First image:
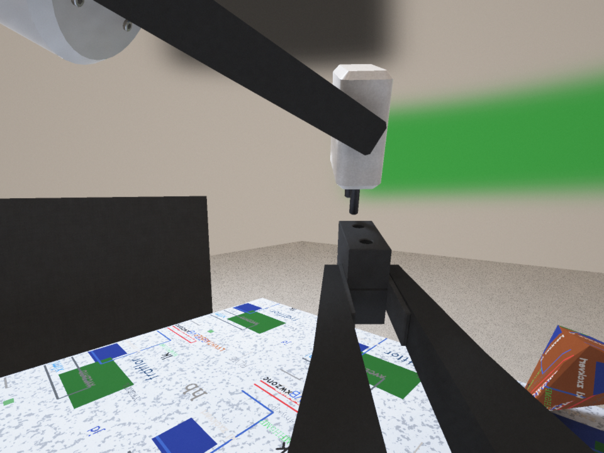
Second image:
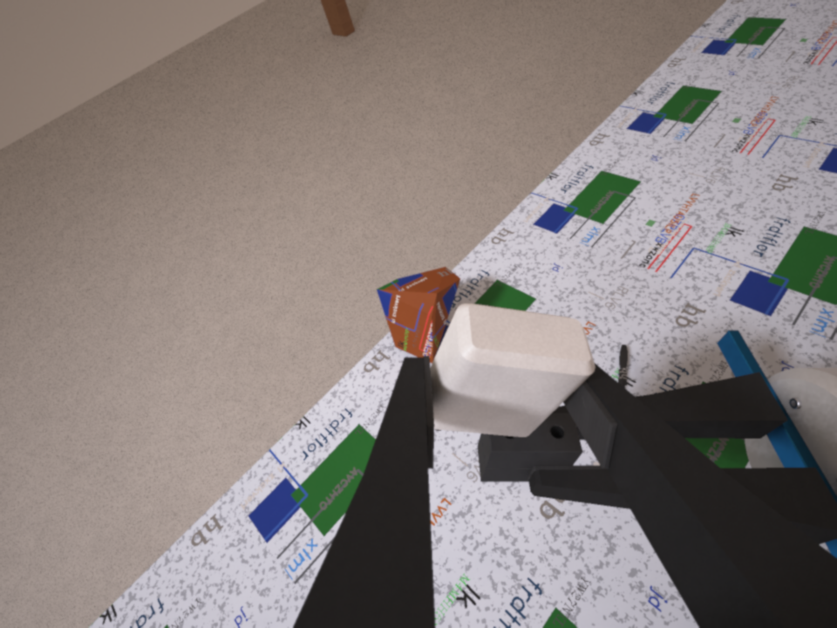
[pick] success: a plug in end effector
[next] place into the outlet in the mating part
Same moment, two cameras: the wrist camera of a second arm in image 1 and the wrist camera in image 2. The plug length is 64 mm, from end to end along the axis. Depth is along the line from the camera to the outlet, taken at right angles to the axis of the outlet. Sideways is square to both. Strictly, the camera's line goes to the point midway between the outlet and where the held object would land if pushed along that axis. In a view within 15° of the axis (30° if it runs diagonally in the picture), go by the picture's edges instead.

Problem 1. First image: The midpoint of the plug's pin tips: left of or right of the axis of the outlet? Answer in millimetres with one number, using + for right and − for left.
-6
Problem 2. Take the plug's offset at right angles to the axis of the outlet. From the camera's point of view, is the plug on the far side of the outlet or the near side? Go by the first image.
The far side
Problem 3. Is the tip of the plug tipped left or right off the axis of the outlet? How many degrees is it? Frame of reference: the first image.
left, 1 deg
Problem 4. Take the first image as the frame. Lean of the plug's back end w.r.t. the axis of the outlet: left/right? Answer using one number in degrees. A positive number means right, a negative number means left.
1
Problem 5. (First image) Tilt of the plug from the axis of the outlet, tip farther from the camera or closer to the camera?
farther
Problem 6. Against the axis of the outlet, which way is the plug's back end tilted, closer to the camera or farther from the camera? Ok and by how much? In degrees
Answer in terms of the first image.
closer, 12 deg
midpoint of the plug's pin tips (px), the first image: (350, 204)
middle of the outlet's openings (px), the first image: (362, 233)
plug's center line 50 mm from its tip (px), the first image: (358, 102)
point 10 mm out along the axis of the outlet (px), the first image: (363, 211)
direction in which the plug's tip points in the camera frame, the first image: [0.02, 0.86, 0.51]
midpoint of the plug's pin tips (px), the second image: (461, 428)
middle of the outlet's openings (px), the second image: (533, 431)
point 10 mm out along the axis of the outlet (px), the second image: (539, 420)
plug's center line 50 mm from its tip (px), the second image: (510, 359)
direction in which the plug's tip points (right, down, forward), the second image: [-0.21, 0.61, 0.76]
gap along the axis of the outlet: 5 mm
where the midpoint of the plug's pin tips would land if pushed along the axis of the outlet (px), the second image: (460, 433)
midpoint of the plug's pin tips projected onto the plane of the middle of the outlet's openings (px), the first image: (350, 214)
